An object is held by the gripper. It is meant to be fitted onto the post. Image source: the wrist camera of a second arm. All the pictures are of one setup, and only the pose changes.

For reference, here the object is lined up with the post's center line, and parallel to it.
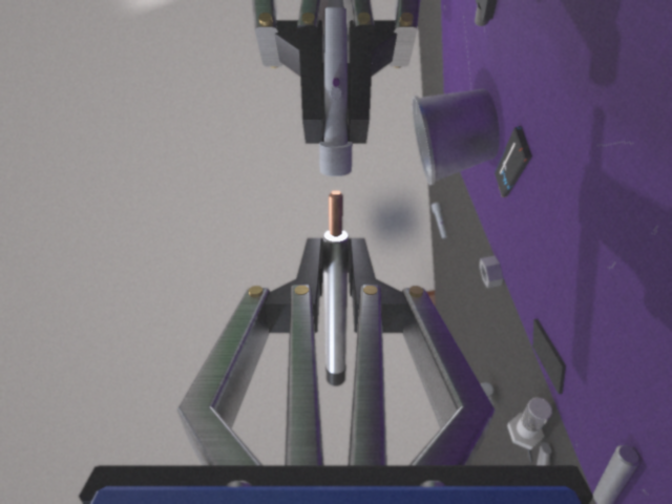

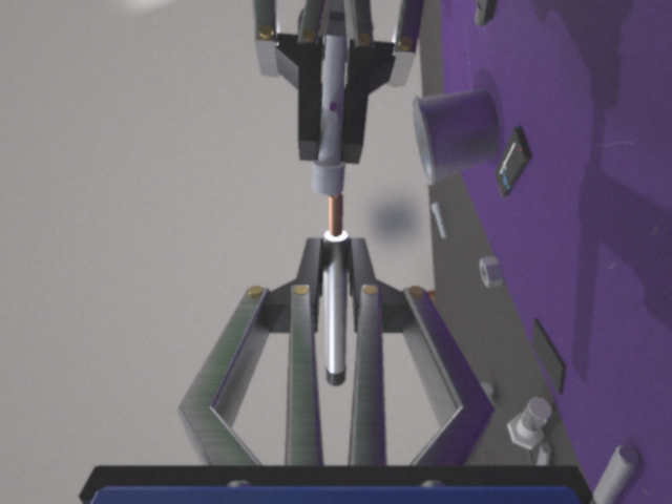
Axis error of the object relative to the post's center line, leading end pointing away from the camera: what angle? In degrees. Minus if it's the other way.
0
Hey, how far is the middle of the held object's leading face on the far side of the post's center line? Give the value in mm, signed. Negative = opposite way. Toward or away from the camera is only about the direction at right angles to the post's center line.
-0.7
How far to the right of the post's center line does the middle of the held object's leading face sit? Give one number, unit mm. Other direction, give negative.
-3.1
